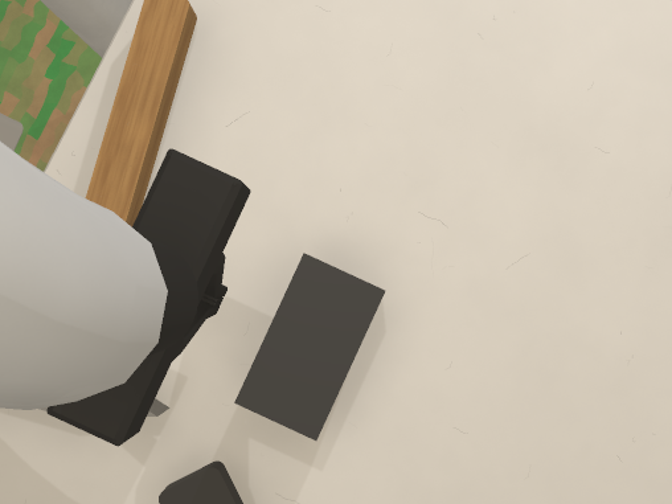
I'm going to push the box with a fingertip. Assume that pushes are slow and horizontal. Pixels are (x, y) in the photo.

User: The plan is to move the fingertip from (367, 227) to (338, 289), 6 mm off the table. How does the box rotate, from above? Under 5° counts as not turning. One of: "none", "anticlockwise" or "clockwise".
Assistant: none

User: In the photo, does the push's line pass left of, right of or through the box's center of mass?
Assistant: Through it

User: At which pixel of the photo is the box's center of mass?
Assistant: (312, 343)

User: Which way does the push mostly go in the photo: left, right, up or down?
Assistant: down
